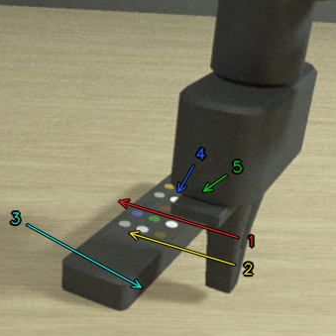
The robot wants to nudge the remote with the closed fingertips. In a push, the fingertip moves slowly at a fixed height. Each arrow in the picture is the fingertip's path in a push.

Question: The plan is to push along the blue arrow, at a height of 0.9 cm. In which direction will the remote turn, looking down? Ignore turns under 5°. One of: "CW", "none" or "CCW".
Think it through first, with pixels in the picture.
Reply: The push goes from (193, 165) to (178, 191).
In the picture, it goes mostly down.
The center of mass is at (155, 228).
The push's line passes through the center of mass.
Pushing down, through the center of mass, slides it with almost no turn.
Answer: none
